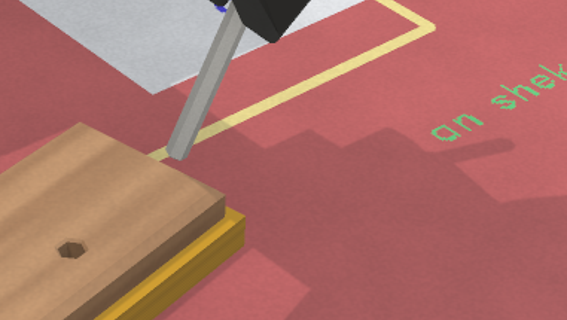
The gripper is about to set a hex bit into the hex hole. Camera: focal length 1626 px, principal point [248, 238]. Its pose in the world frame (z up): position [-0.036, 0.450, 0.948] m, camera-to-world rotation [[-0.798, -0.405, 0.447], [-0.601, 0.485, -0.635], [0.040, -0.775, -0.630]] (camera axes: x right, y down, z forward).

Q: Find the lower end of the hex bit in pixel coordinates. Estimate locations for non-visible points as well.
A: [175, 154]
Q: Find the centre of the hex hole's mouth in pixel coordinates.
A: [71, 248]
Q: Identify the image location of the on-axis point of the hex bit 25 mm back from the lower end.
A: [234, 24]
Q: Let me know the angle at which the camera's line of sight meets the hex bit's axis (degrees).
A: 60°
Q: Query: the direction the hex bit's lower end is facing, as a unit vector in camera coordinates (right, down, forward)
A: [-0.38, 0.76, 0.53]
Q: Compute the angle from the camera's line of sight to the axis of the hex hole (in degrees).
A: 51°
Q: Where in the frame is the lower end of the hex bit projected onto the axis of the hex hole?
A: [71, 239]
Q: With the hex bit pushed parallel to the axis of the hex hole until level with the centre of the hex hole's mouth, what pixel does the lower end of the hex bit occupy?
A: [175, 162]
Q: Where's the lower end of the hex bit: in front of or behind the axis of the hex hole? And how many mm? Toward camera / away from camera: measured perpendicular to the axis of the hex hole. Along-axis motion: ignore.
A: behind, 21 mm
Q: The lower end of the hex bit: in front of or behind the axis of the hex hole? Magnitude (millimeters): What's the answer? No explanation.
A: behind, 21 mm
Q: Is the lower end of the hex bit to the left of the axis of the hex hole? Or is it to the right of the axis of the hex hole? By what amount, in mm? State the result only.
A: right, 16 mm
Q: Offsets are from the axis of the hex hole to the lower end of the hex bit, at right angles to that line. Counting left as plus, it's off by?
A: -16 mm
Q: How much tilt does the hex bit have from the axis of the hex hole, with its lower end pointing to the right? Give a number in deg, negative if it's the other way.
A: -20
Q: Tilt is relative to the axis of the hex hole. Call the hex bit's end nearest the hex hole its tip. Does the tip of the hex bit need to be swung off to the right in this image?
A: Yes.
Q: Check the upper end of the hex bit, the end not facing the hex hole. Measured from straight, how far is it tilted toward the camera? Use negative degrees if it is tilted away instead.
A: -3°
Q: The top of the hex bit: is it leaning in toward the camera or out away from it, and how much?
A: Out away from the camera, 3 degrees
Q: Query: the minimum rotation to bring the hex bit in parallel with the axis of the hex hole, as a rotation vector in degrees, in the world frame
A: [-15, 13, 0]
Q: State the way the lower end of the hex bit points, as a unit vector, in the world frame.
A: [0.23, 0.26, -0.94]
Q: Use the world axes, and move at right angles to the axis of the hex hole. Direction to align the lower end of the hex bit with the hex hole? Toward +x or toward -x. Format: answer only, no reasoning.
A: -x
